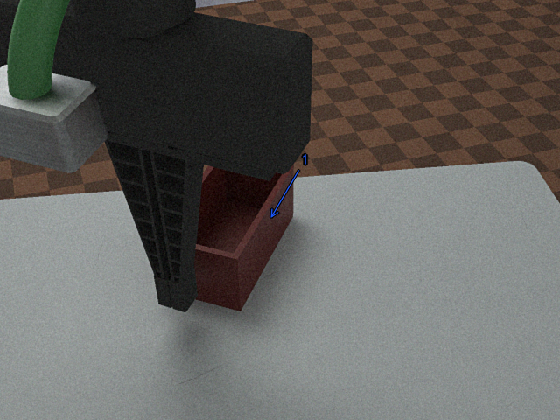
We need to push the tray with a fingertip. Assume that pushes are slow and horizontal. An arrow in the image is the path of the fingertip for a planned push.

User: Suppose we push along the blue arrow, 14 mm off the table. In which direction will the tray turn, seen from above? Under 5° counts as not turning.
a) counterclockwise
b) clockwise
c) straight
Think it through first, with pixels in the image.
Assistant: The push goes from (298, 170) to (271, 216).
In the image, it goes mostly down.
The center of mass is at (230, 231).
The push's line passes right of the center of mass.
Pushing down, right of the center of mass, turns it clockwise.
Answer: b
